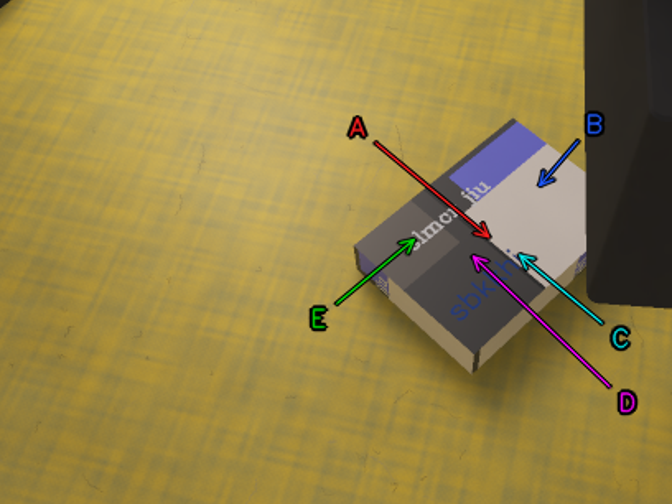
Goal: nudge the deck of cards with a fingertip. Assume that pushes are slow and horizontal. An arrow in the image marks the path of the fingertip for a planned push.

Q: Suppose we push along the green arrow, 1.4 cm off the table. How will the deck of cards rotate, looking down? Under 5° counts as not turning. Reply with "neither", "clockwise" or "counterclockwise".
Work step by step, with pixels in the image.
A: The push goes from (336, 303) to (413, 239).
In the image, it goes mostly right.
The center of mass is at (493, 238). Projected to the push's height, it's at (494, 232).
The push's line passes above the center of mass.
Pushing right, above the center of mass, turns it clockwise.
Answer: clockwise
